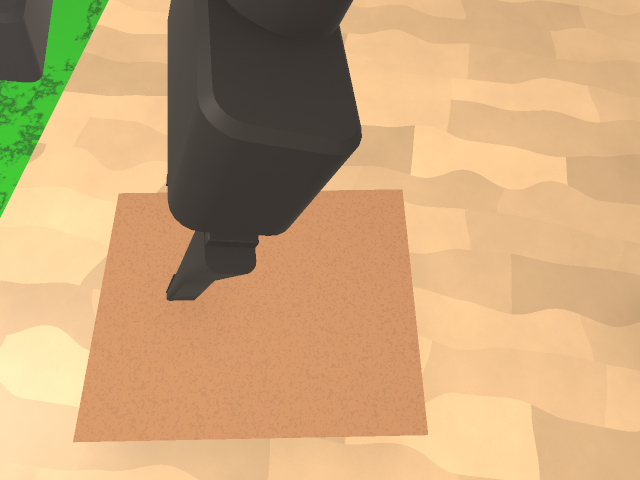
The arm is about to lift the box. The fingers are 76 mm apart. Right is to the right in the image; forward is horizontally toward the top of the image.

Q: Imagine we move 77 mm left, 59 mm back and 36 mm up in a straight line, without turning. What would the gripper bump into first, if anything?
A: Nothing
